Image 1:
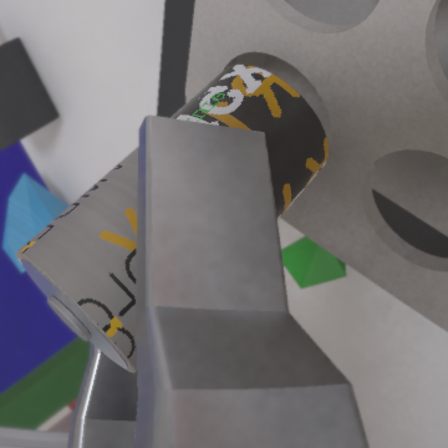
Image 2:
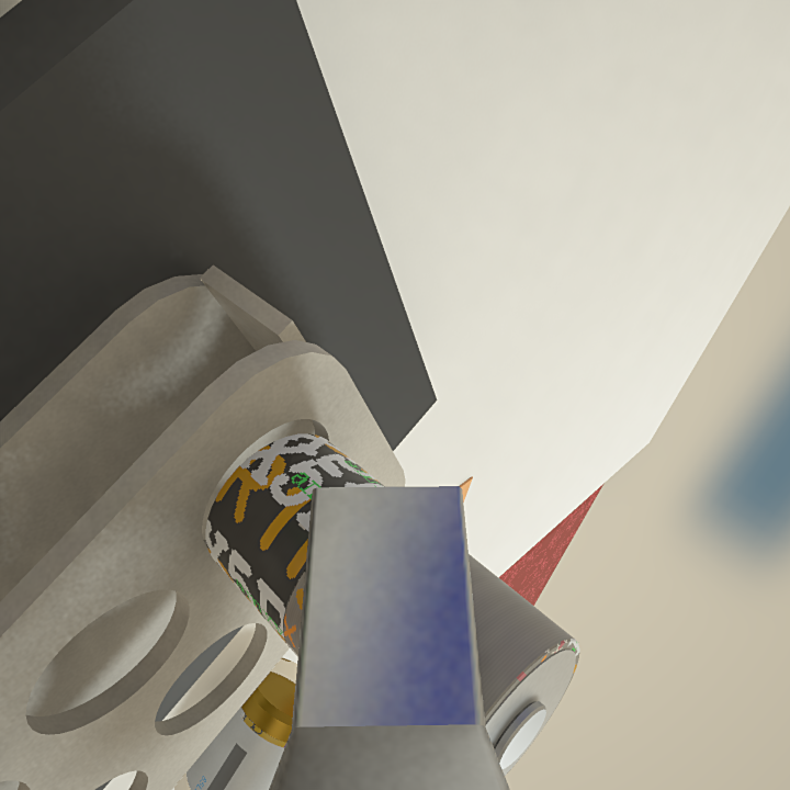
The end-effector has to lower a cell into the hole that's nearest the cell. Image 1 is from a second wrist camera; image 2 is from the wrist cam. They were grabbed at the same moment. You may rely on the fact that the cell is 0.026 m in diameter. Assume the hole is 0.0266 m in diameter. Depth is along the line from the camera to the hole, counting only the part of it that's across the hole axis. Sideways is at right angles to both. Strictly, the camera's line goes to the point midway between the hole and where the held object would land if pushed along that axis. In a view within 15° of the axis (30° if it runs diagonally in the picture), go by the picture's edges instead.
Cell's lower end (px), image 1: (270, 121)
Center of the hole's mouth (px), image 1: (272, 115)
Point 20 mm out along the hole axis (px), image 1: (203, 171)
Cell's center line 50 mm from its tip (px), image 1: (72, 315)
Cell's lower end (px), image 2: (276, 502)
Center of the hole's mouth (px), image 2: (270, 488)
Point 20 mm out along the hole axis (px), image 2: (357, 564)
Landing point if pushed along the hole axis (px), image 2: (267, 494)
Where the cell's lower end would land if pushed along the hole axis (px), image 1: (277, 115)
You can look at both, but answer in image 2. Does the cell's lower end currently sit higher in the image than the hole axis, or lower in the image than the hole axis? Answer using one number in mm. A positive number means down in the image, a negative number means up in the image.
1.1
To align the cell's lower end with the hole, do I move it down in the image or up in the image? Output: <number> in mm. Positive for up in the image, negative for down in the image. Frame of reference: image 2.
1.1
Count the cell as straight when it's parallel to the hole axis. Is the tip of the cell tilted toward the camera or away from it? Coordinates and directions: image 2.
away
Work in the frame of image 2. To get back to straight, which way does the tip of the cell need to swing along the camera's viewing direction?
Toward the camera
